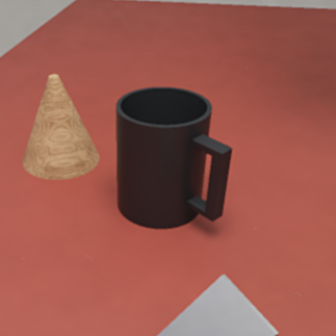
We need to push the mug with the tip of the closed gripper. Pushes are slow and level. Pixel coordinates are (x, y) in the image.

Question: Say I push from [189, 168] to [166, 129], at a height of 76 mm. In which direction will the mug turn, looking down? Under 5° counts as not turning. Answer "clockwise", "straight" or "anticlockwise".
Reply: straight
